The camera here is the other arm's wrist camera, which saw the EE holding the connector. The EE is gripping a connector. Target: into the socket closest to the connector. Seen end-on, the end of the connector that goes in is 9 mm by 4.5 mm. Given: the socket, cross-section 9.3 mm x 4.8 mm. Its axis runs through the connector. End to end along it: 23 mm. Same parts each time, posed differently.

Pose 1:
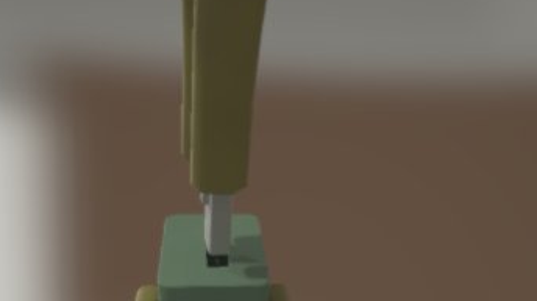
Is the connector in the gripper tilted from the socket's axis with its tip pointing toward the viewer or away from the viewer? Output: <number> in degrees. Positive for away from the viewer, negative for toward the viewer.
3
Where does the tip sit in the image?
(216, 246)
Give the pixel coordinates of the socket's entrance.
(217, 258)
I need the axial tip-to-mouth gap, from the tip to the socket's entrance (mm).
1.8 mm

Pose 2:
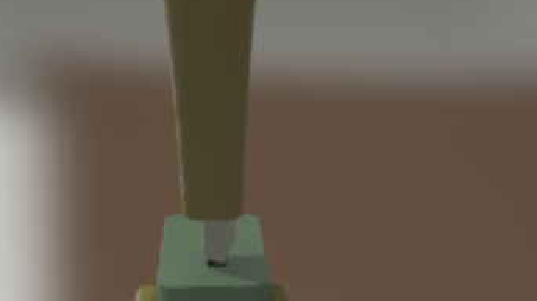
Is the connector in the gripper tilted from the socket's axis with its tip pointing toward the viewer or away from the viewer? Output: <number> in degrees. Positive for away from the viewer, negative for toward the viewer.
21
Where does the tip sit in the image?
(220, 247)
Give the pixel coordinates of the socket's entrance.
(217, 258)
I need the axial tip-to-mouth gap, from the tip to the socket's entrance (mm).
3.8 mm

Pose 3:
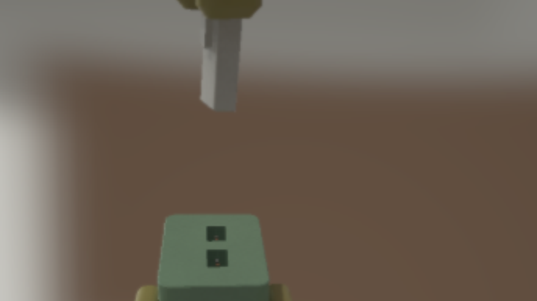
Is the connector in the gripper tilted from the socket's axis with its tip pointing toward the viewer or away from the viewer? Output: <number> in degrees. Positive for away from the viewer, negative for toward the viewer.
-1
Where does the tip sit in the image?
(217, 106)
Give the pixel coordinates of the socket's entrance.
(217, 258)
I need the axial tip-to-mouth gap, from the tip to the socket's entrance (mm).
32.6 mm

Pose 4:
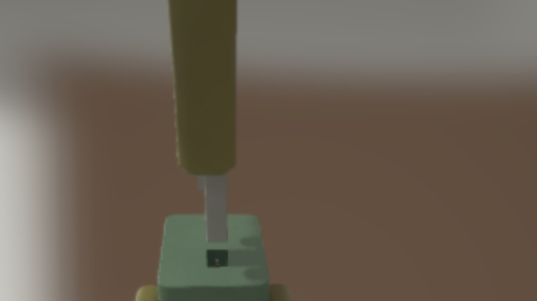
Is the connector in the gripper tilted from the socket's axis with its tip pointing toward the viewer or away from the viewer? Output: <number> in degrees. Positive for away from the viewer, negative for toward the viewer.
0
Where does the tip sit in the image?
(216, 234)
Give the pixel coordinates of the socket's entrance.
(217, 258)
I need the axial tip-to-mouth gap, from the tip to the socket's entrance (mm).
5.5 mm

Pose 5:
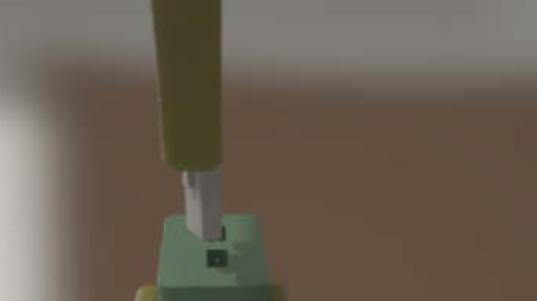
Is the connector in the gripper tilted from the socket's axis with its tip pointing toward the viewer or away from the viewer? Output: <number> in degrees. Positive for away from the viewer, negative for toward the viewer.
-2
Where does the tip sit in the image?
(204, 233)
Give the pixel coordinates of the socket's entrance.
(217, 258)
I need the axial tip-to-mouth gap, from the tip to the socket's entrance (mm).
7.1 mm
